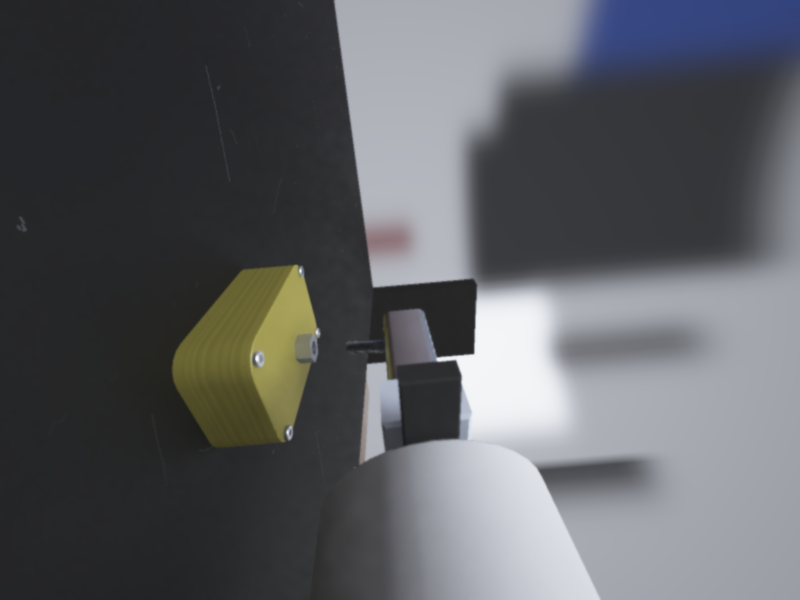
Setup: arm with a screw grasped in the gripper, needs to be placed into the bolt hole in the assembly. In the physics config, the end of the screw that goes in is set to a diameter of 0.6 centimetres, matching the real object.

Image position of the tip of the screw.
(348, 347)
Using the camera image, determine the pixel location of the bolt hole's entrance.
(314, 347)
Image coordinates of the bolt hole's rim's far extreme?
(316, 347)
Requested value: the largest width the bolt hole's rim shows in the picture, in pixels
14 px
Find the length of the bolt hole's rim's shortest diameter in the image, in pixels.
4 px
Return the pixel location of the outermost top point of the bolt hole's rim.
(313, 340)
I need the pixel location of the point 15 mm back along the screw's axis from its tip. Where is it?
(379, 346)
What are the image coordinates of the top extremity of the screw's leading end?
(347, 341)
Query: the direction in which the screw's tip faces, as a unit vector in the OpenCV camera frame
[-0.98, 0.07, 0.16]
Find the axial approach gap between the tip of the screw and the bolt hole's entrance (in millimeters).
17 mm
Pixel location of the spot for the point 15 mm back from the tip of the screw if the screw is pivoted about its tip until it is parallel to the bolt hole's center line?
(379, 345)
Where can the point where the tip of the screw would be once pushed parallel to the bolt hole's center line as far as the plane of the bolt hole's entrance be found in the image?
(311, 351)
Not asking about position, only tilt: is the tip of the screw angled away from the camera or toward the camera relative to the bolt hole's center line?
away
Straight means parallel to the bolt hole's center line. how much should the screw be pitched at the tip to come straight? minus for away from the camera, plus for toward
+8.6°
